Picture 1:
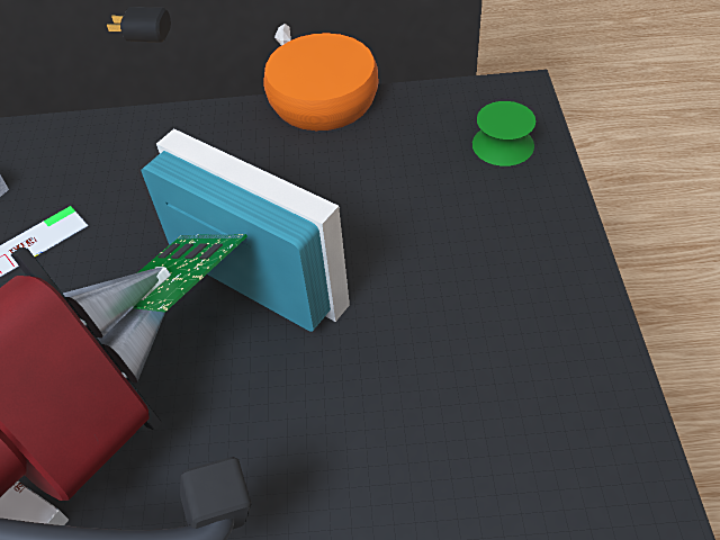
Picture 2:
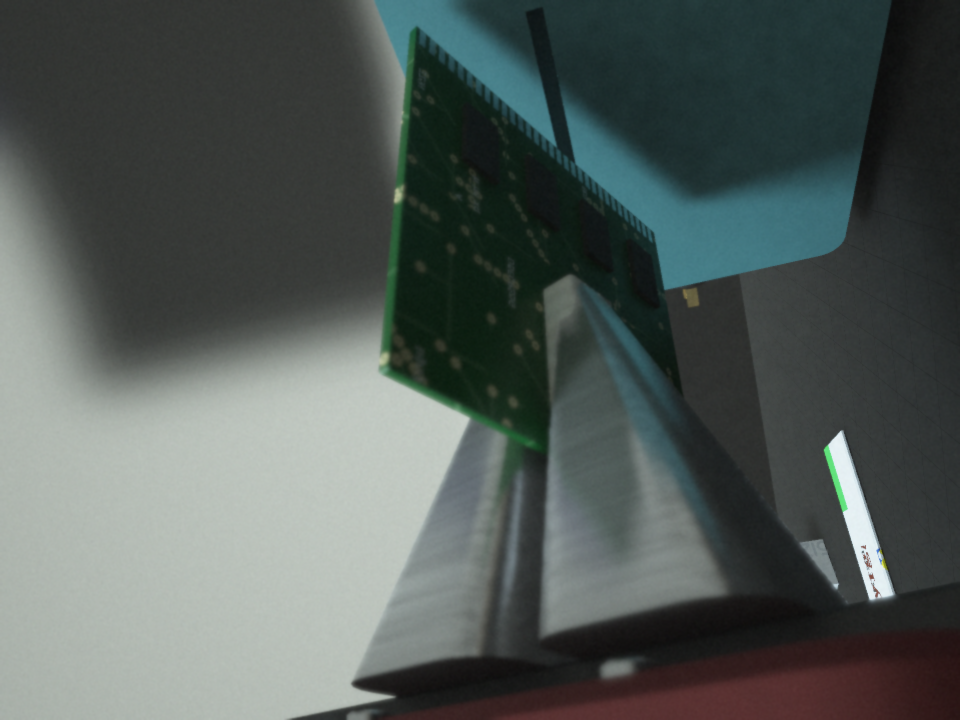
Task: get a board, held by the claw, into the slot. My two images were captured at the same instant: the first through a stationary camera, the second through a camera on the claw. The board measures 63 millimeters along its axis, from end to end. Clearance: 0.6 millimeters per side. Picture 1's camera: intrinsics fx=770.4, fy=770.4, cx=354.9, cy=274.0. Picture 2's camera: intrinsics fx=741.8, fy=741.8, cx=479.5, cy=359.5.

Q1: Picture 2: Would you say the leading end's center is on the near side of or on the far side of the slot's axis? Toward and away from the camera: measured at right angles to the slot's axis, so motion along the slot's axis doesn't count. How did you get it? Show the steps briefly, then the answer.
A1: Picture 2: leading end at (548,145), slot at (568,163)
Picture 1: leading end at (212,235), slot at (207,224)
Let g be the gap along the axis, d the offset away from picture 2's camera, and s the offset to the right in picture 2
s ≈ -2.9 mm
In picture 2 it looks -3.8 mm out along the axis: 0.66 g + 0.75 d + 0.01 s = -3.8
In picture 1 it looks 6.4 mm across the axis (down is positive): -0.8 d + 0.6 s = 6.4
Solving: g = 5.8 mm, d = -10.2 mm
Answer: near side
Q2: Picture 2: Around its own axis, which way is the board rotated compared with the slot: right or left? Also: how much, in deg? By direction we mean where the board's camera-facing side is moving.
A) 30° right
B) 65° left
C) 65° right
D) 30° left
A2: D
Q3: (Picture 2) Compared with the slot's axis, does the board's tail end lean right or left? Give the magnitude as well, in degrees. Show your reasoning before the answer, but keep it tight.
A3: Leading end at (548,145)
20 mm back along its center line: (555,227)
If it were straight, that would be at (563,225)
The difference has a component of 8.9 px left
At about 6.22 px/mm, that's 8.9 / 6.22 = 1.4 mm
Its tail end leans asin(1.4 / 20) = 4° that way, so its leading end points right
Answer: left, 4°
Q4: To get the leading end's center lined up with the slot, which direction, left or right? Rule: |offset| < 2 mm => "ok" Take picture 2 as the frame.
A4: right
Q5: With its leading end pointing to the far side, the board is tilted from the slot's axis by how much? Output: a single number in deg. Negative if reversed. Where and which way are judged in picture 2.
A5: 0
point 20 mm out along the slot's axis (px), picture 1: (183,247)
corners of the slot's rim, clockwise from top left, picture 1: (165,201), (250,246), (251,249), (166,205)
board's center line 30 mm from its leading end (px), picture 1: (175,268)
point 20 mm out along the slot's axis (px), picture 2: (583,237)
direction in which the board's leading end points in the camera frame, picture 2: [0.00, -0.83, 0.56]
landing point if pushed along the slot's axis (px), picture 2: (544,124)
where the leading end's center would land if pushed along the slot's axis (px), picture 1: (219,228)
